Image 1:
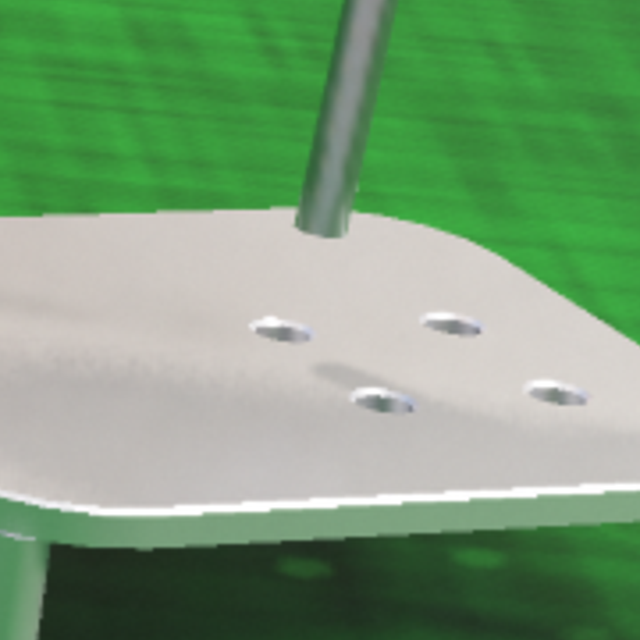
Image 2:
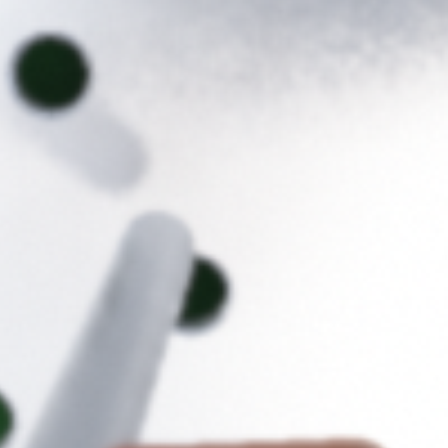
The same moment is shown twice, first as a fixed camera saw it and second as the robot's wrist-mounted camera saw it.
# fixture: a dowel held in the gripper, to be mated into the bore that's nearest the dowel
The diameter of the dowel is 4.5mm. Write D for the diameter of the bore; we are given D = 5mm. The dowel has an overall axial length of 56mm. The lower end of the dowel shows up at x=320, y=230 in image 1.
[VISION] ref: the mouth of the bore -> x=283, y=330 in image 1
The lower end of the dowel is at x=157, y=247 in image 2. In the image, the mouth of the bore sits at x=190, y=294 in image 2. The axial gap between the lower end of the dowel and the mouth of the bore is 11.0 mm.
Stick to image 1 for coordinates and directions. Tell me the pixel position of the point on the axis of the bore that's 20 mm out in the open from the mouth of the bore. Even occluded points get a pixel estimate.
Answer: x=319, y=108

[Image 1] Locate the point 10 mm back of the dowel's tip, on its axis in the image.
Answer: x=345, y=117

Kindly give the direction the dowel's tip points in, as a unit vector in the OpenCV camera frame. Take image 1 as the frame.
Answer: [-0.17, 0.95, 0.27]

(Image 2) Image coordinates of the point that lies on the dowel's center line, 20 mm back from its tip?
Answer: x=116, y=357

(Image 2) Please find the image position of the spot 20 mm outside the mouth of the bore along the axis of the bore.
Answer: x=181, y=376

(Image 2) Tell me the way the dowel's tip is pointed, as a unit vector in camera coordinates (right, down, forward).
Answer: [0.04, -0.11, 0.99]

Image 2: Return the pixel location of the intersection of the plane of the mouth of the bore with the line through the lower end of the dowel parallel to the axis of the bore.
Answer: x=164, y=213

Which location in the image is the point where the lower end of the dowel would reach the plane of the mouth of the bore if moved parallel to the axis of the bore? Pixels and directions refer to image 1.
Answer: x=300, y=353

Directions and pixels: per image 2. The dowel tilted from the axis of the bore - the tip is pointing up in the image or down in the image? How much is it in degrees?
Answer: 4 degrees up

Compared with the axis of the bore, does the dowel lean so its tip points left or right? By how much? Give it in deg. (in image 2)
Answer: 3 degrees right

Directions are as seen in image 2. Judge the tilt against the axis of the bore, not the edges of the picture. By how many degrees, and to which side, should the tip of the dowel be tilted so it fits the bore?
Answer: 3° to the left

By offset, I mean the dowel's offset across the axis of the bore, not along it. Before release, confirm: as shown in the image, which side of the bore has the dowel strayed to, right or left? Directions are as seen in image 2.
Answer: Left

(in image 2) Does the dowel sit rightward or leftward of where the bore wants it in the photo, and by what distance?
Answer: Leftward, 1.6 mm

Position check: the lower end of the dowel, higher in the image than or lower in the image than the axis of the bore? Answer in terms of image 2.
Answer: Higher

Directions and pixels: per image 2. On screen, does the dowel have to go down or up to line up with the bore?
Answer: Down

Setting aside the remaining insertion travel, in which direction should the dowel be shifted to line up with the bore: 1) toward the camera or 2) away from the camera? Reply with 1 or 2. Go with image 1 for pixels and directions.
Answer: 2

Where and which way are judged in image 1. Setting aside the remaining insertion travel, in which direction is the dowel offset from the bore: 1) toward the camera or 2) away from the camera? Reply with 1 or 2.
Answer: 1

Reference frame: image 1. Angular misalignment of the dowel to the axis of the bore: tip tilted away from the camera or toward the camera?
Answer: Toward

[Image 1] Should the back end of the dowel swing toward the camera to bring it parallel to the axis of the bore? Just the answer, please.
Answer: Yes
